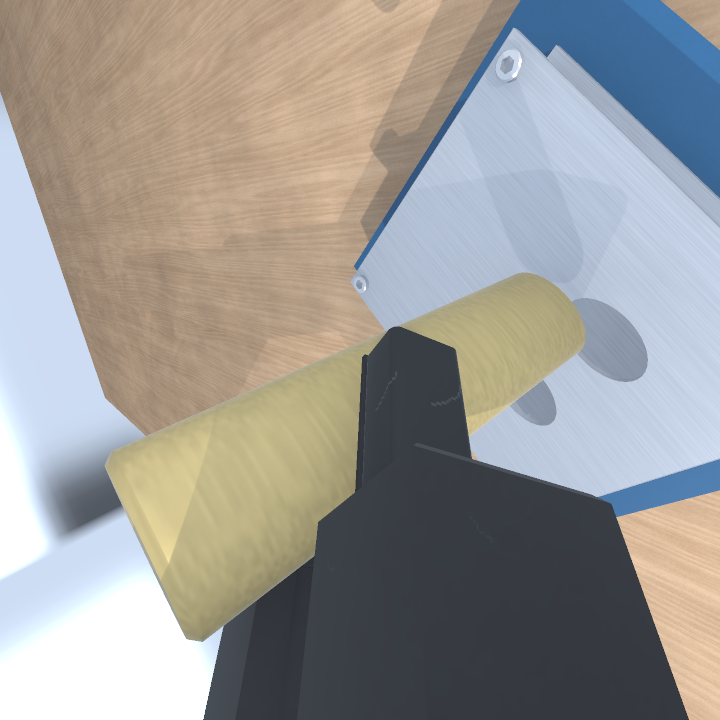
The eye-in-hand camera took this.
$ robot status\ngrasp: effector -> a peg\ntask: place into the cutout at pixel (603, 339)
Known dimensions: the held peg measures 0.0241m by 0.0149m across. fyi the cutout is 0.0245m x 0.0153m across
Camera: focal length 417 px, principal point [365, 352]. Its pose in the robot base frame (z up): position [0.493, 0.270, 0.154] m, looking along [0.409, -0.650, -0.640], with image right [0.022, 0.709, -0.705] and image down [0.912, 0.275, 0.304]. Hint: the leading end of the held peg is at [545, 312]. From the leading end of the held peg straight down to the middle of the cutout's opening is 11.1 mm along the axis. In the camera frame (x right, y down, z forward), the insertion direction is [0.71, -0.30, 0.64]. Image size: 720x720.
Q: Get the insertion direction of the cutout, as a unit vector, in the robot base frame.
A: [0.00, 0.00, -1.00]
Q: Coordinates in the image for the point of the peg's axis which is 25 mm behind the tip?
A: [487, 346]
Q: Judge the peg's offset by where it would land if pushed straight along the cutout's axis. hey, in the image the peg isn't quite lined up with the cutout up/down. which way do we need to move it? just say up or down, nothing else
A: down
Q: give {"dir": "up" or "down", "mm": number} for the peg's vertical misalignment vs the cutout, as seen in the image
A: {"dir": "up", "mm": 7.3}
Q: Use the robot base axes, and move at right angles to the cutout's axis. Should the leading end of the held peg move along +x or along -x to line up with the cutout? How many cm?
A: 0.76 cm +x
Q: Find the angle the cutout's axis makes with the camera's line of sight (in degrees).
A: 24.1
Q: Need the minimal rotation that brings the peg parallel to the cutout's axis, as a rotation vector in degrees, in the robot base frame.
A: [-3, -3, 0]
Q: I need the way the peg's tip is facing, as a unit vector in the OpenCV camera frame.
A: [0.74, -0.34, 0.58]
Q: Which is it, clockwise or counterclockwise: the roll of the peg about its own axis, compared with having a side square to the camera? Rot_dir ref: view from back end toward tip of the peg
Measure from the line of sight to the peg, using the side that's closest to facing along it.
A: counterclockwise
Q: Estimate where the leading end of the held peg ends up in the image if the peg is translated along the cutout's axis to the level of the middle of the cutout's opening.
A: [563, 302]
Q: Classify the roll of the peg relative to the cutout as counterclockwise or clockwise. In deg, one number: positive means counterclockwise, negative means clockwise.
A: 3.0
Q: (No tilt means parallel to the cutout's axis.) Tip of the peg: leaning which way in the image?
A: Right
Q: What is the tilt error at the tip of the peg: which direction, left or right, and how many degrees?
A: Right, 3.0°
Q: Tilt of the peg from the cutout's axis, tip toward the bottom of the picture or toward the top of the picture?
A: up
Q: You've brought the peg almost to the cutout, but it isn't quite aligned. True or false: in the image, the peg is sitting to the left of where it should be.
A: True
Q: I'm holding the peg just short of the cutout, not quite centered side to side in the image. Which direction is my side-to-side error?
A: Leftward.
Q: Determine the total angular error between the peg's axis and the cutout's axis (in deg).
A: 4.5
